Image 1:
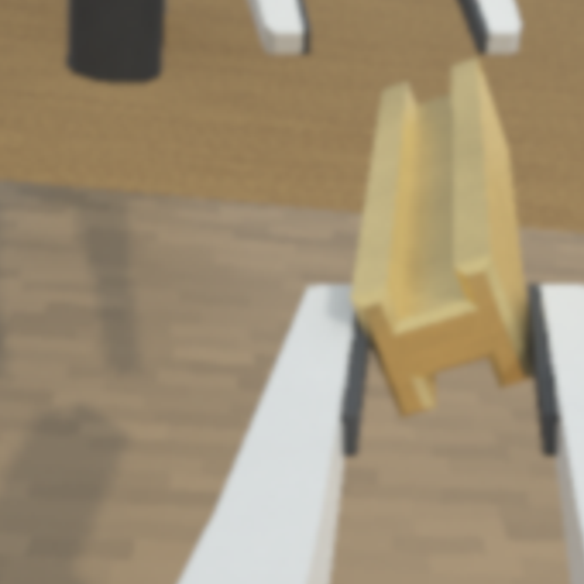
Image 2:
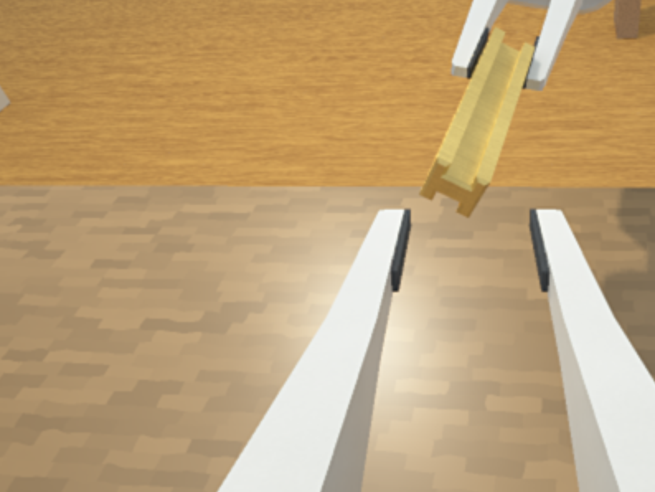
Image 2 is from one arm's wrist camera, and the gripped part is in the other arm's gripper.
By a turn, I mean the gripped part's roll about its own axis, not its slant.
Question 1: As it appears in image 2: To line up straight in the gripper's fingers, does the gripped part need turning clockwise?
no
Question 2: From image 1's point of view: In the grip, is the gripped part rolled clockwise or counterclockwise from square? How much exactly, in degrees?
19 degrees counterclockwise
